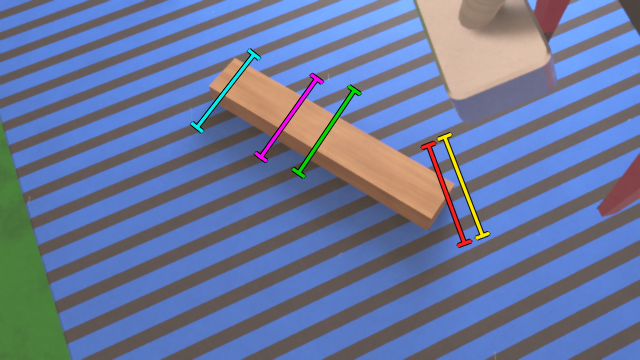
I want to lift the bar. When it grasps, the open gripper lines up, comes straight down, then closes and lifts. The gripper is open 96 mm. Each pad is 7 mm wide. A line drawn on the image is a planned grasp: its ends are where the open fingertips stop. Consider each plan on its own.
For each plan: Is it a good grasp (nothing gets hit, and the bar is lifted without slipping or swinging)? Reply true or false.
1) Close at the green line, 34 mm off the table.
false
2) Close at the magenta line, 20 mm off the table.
true
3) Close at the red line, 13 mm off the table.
false
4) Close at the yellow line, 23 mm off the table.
false
